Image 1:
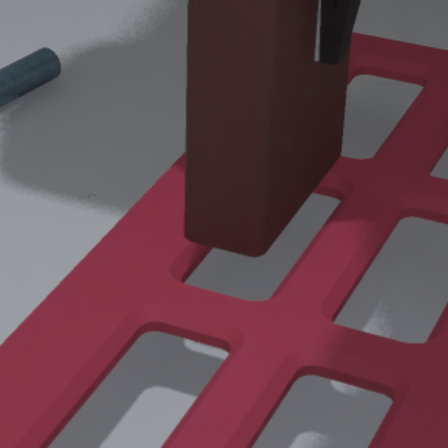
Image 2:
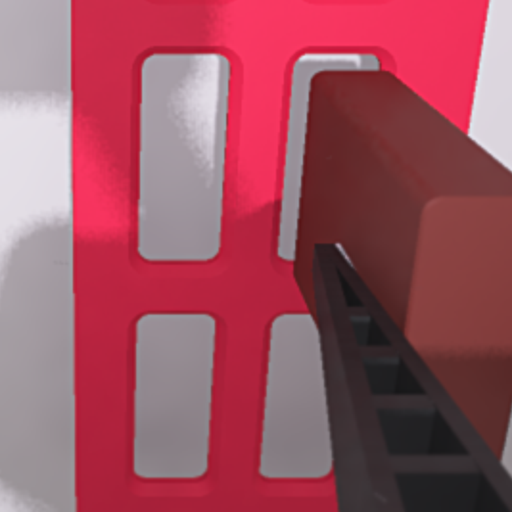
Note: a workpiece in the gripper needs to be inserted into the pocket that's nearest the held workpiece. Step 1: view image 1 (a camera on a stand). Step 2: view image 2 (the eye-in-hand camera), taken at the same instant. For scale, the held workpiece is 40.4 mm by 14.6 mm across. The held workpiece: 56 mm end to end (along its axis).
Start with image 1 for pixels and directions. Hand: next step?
It's lined up and straight, so guide it straight in.
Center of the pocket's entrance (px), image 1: [266, 226]
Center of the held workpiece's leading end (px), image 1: [266, 193]
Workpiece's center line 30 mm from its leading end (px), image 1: [274, 34]
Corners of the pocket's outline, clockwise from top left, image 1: [268, 164], [348, 182], [263, 297], [175, 274]
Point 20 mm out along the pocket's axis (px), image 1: [271, 125]
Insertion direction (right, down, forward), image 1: [0.00, 0.82, 0.57]
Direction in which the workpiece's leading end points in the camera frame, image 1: [0.00, 0.82, 0.57]
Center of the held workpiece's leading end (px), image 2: [341, 180]
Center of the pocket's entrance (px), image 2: [330, 167]
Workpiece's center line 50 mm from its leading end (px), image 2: [444, 327]
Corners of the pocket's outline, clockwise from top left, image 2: [296, 56], [387, 56], [361, 268], [279, 268]
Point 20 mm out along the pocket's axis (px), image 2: [360, 211]
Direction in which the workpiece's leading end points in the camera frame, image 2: [0.00, -0.36, 0.93]
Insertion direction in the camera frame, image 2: [0.00, -0.36, 0.93]
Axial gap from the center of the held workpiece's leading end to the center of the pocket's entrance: 6 mm
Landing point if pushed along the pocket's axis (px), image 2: [332, 167]
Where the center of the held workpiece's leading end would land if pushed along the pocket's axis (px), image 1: [264, 225]
